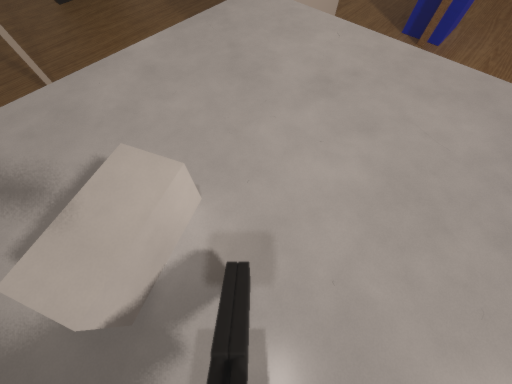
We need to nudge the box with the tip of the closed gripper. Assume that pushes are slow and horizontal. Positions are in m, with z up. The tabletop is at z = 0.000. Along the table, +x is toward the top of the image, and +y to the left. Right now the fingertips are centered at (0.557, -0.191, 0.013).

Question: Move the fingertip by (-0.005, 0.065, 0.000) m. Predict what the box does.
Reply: It slides, and turns clockwise by about 25° (seen from above).

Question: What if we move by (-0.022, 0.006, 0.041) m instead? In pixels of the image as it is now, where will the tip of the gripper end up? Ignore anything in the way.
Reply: (206, 331)

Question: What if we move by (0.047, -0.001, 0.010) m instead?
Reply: (242, 186)
